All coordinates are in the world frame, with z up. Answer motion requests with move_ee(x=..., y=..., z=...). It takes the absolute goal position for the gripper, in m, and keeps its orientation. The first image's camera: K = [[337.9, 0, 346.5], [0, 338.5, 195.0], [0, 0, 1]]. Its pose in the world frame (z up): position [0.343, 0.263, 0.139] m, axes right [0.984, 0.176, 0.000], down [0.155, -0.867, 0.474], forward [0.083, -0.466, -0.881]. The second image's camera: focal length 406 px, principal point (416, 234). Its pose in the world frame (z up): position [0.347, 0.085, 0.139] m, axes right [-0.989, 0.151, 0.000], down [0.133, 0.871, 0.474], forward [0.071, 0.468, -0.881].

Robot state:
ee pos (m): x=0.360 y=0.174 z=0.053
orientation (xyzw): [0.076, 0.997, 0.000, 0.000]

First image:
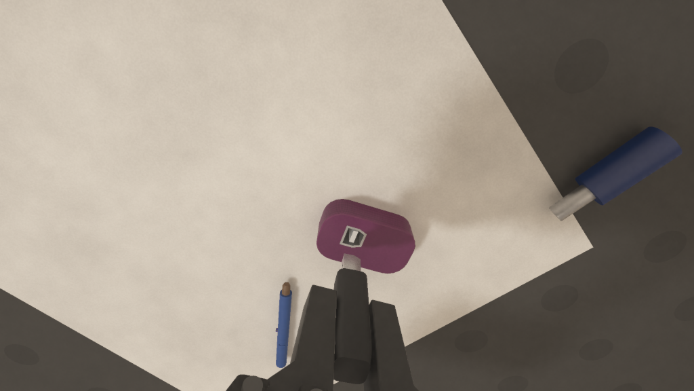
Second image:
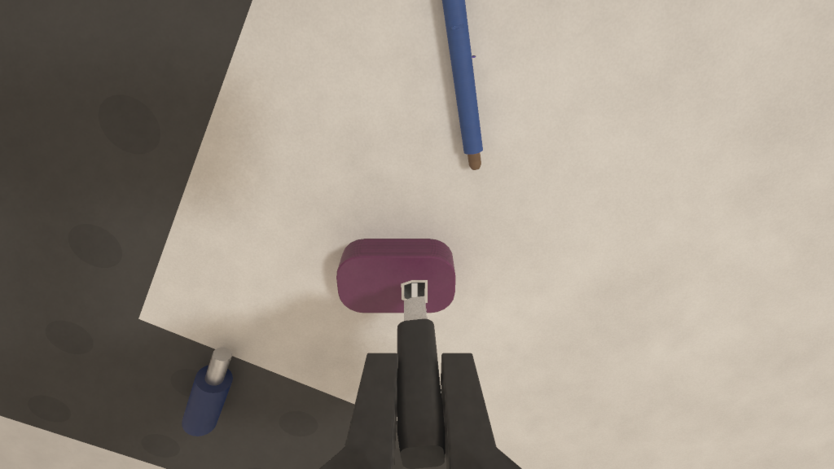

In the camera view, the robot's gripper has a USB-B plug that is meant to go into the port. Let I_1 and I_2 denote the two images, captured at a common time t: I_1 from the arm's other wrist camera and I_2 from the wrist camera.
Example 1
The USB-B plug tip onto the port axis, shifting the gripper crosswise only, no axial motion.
move_ee(x=0.361, y=0.178, z=0.053)

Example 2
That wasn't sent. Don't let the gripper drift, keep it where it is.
move_ee(x=0.360, y=0.174, z=0.053)
